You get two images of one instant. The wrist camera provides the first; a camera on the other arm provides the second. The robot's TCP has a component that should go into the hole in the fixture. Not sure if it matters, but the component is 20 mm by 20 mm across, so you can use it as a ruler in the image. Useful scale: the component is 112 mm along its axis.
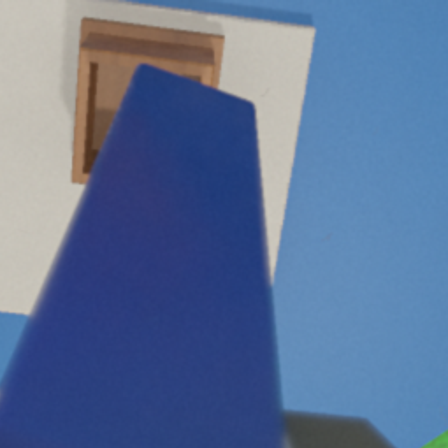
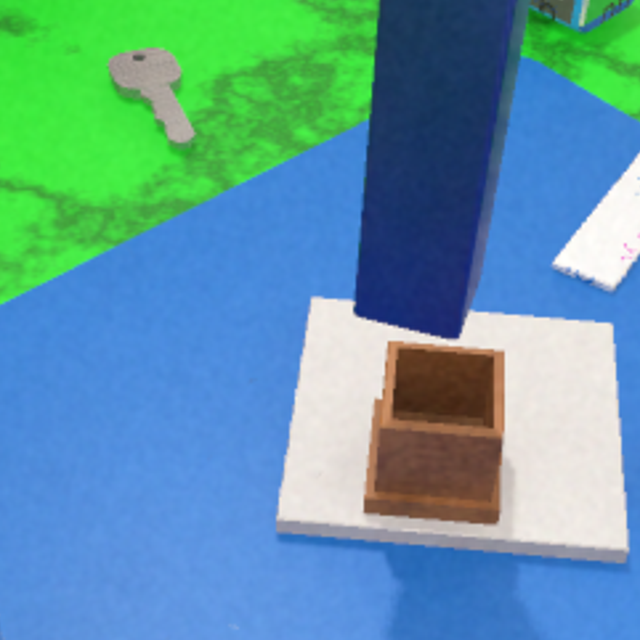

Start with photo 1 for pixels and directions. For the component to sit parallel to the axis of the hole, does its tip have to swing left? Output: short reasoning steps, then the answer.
Tip at (178, 143)
50 mm back along its center line: (159, 252)
If it were straight, that would be at (170, 242)
The difference has a component of 11.2 px left
At about 8.49 px/mm, that's 11.2 / 8.49 = 1.3 mm
Its back end leans asin(1.3 / 50) = 1° that way, so its tip points right
Answer: Yes
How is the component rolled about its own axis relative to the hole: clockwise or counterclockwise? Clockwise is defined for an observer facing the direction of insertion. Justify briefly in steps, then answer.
Across its tip, its midline runs from (119, 122) to (237, 163)
Matched to the hole, that would run from (117, 135) to (240, 151)
So it's rolled about 12° clockwise
Answer: Clockwise
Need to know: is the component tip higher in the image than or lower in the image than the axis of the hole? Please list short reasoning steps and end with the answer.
Tip at (178, 143), hole at (140, 126)
Gap along the axis ≈ 28.7 mm
Pushed straight in, it lands at (181, 107)
Its miss has a component of 18.9 px up in the image
Scale that way ≈ 5.51 px/mm
Offset = 18.9 / 5.51 = 3.4 mm
Answer: Higher
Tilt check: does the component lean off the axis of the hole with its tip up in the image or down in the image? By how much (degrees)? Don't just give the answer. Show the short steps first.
Tip at (178, 143)
50 mm back along its center line: (159, 252)
If it were straight, that would be at (170, 242)
The difference has a component of 10.8 px down in the image
At about 8.2 px/mm, that's 10.8 / 8.2 = 1.3 mm
Its back end leans asin(1.3 / 50) = 1° that way, so its tip points up in the image
Answer: Up, 1°
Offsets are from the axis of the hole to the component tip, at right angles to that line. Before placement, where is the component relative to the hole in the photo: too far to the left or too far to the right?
It's too far to the right.
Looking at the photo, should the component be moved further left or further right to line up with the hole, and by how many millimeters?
Further left, 7.8 mm
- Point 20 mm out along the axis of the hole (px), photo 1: (134, 151)
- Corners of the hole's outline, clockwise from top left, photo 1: (89, 61), (201, 76), (188, 186), (82, 173)
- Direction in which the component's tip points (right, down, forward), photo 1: [0.03, -0.51, 0.86]
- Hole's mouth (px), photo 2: (444, 386)
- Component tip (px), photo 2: (418, 294)
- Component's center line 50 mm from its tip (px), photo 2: (450, 52)
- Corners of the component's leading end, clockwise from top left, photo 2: (381, 250), (482, 274), (458, 342), (351, 315)
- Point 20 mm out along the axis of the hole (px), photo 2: (453, 315)
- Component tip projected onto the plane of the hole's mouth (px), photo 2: (407, 398)
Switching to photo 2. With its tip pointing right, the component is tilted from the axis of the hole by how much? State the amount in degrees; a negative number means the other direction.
-1
